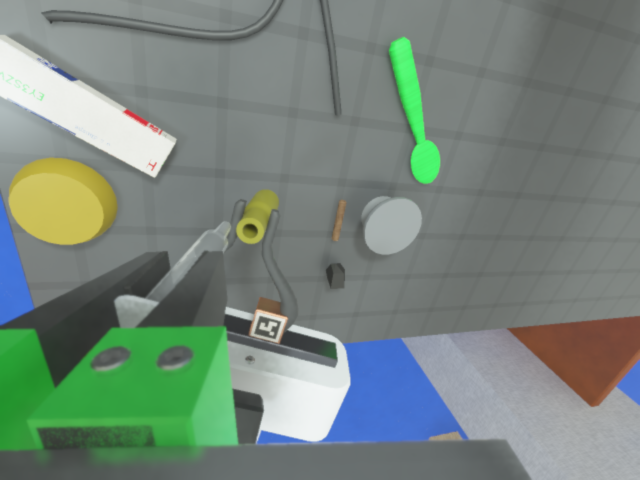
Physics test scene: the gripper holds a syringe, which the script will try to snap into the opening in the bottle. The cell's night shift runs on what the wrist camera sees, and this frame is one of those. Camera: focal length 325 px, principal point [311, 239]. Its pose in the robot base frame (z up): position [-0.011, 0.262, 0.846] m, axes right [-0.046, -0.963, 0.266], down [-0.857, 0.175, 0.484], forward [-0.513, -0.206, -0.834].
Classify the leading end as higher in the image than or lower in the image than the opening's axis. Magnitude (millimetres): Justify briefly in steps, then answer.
Leading end at [225, 226], opening at [250, 230]
Gap along the axis ≈ 2.5 mm
Pushed straight in, it lands at [227, 224]
Its miss has a component of 6.1 px toward the top of the picture
Scale that way ≈ 2.1 px/mm
Offset = 6.1 / 2.1 = 2.9 mm
Final answer: Higher, 2.9 mm

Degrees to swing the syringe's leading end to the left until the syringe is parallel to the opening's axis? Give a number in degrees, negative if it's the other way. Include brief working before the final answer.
Leading end at [225, 226]
20 mm back along its center line: [214, 242]
If it were straight, that would be at [212, 242]
The difference has a component of 1.3 px to the right
At about 2.59 px/mm, that's 1.3 / 2.59 = 0.5 mm
Its back end leans asin(0.5 / 20) = 1° that way, so its leading end points to the left
Final answer: -1

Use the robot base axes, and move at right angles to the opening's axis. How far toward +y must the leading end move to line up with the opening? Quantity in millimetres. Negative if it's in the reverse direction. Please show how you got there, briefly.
Move to the right ≈ 10.2 mm, along [-0.05, -0.96, 0.27]
Move toward the bottom of the picture ≈ 2.9 mm, along [-0.98, 0.09, 0.17]
y: 10.2 × -0.96 + 2.9 × 0.09 = -9.5 mm
Final answer: -9.5

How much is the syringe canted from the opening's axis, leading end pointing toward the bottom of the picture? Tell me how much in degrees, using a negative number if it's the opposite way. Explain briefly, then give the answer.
Leading end at [225, 226]
20 mm back along its center line: [214, 242]
If it were straight, that would be at [212, 242]
The difference has a component of 0.4 px toward the top of the picture
At about 2.43 px/mm, that's 0.4 / 2.43 = 0.2 mm
Its back end leans asin(0.2 / 20) = 1° that way, so its leading end points toward the bottom of the picture
Final answer: 1

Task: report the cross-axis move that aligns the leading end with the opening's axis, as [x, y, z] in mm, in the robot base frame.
[-3.3, -9.6, 3.2]

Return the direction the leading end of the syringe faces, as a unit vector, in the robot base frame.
[-0.19, -0.23, -0.95]

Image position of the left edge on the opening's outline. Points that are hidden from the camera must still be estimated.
[242, 230]

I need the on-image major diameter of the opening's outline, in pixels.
16 px

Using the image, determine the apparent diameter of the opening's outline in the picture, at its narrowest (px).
15 px

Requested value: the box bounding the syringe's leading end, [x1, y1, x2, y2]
[220, 221, 231, 231]

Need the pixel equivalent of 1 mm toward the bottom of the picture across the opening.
2.1

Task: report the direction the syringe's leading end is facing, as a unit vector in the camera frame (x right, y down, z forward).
[-0.02, -0.34, 0.94]
